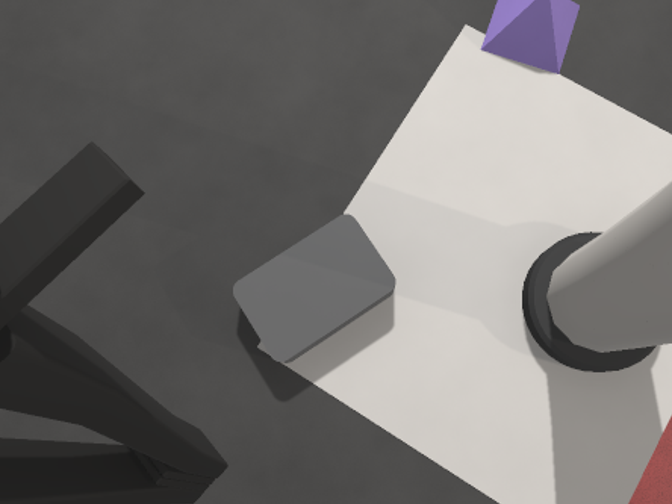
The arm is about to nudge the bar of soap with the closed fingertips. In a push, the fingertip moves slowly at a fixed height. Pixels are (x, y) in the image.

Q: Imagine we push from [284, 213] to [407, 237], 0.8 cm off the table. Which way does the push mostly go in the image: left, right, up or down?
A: right

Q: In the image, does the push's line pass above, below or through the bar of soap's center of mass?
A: Above it

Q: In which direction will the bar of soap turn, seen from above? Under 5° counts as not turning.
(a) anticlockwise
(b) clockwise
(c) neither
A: b
